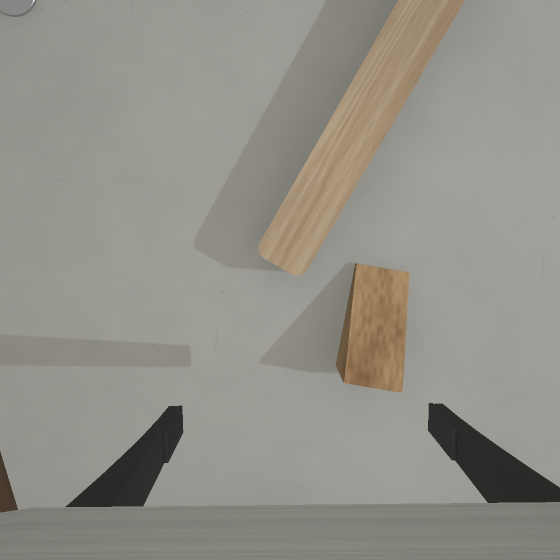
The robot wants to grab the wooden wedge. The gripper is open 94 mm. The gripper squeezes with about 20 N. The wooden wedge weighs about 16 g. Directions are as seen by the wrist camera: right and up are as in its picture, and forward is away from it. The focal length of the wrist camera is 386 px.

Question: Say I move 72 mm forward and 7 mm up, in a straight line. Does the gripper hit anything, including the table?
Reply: Yes.
